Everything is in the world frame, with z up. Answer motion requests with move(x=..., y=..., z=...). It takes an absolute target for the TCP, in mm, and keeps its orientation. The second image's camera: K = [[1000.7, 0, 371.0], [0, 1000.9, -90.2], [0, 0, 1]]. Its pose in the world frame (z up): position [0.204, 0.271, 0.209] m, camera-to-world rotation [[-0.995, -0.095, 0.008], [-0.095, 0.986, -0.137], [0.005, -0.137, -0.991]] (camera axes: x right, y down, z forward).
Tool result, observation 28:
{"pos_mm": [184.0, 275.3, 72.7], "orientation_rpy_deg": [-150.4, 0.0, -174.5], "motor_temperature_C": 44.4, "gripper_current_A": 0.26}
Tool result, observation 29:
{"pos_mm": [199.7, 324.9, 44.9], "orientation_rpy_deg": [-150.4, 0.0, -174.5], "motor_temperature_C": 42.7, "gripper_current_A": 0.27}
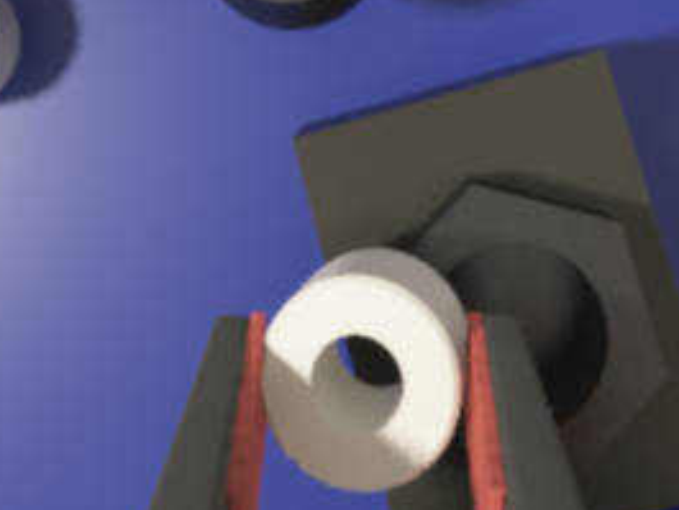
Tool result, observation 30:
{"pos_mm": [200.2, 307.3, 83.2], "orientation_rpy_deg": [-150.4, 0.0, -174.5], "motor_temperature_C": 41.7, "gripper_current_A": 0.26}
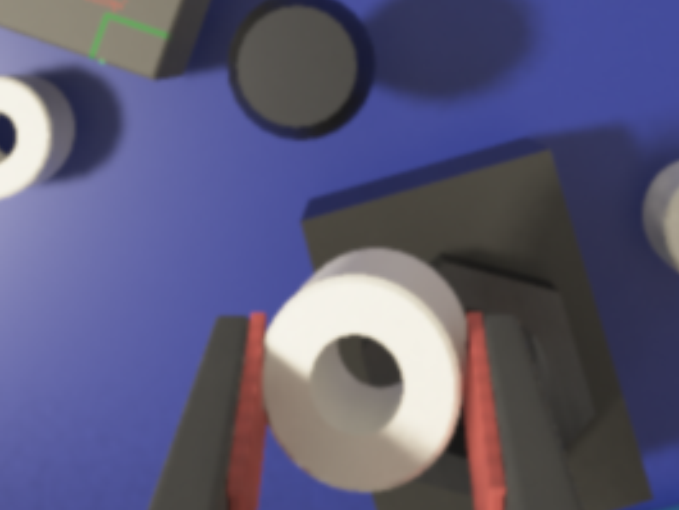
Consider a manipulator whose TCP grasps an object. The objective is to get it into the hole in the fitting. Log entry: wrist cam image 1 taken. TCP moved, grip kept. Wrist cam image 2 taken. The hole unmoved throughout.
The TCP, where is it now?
[200.2, 307.3, 83.2]
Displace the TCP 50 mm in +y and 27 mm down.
move(x=200.2, y=357.3, z=56.2)
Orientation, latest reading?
[-150.4, 0.0, -174.5]
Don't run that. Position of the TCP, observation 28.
[184.0, 275.3, 72.7]
